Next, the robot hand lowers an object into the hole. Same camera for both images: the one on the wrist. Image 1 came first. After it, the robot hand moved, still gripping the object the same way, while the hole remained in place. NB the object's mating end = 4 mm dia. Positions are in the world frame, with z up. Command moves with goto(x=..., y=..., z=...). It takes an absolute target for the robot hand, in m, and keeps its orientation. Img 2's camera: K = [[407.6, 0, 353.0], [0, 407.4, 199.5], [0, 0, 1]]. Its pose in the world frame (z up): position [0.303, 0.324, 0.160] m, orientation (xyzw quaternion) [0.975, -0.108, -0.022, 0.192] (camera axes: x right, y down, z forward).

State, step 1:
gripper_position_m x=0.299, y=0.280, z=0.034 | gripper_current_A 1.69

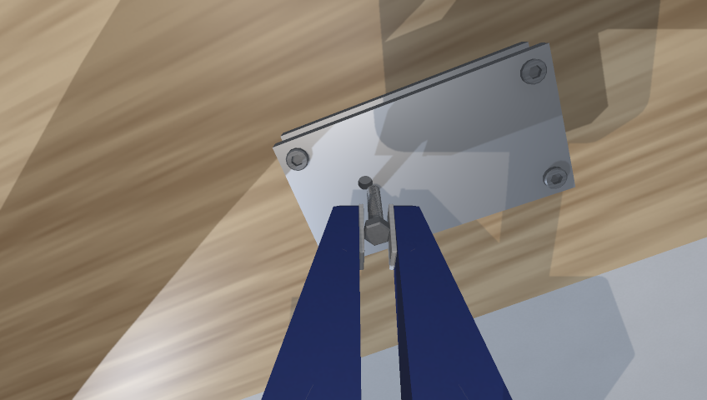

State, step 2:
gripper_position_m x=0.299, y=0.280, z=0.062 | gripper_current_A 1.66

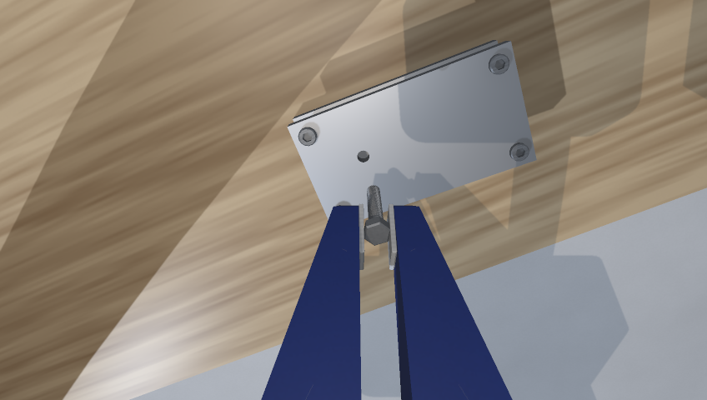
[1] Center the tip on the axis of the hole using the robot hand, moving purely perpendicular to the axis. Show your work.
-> Now at x=0.299, y=0.280, z=0.062
Move by x=-0.002, y=0.002, z=0.000
x: 0.299 - 0.002 = 0.297
y: 0.280 + 0.002 = 0.282
z: 0.062 + 0.000 = 0.062
Answer: goto(x=0.297, y=0.282, z=0.062)
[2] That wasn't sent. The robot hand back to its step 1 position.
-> goto(x=0.299, y=0.280, z=0.034)
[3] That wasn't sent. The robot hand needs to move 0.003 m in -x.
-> goto(x=0.296, y=0.280, z=0.062)
